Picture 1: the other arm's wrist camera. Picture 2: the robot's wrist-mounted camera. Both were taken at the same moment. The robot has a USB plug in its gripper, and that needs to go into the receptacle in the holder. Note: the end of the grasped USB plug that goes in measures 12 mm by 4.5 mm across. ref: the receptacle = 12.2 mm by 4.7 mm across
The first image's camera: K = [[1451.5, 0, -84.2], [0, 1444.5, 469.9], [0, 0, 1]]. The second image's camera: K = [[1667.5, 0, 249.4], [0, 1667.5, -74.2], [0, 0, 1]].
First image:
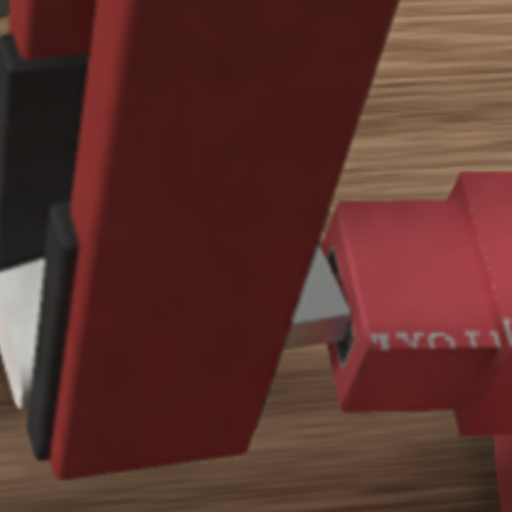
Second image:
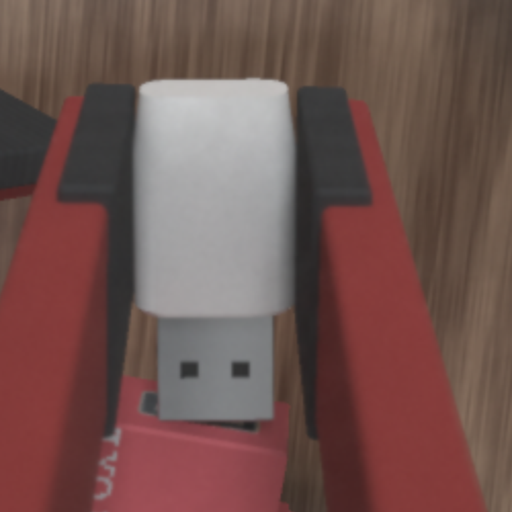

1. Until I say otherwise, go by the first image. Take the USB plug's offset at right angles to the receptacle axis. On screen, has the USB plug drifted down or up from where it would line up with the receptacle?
Up
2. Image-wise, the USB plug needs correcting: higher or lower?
Lower
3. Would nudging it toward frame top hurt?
Yes
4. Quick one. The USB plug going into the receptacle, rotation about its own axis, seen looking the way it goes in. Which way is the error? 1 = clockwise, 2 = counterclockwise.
2
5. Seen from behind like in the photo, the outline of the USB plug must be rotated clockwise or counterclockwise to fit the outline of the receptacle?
clockwise
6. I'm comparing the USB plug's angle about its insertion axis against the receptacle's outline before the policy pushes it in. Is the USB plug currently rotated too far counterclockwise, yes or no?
Yes.
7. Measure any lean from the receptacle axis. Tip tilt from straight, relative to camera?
4° away from the camera.
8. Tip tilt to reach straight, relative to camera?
4° toward the camera.
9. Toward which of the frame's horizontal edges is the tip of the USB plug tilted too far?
Toward the top edge
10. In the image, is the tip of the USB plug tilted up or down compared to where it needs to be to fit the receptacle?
up
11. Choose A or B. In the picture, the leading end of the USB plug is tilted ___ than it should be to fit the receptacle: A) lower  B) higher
B
